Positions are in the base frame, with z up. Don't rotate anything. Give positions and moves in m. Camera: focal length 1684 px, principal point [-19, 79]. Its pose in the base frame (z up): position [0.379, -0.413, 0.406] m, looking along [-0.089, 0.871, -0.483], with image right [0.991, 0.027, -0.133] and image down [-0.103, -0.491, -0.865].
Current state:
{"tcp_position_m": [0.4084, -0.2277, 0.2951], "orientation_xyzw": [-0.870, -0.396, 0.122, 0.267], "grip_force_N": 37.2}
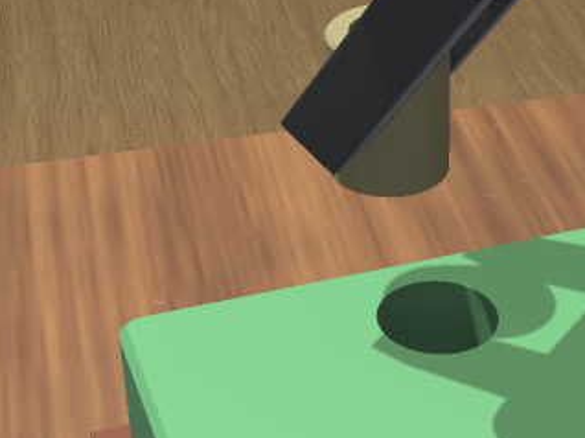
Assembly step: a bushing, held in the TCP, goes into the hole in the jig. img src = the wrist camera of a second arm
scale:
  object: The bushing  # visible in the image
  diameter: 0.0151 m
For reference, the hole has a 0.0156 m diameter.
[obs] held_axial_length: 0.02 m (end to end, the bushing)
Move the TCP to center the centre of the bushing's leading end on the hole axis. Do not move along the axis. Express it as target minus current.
[0.0051, -0.0048, 0.0000]
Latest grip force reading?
37.2 N
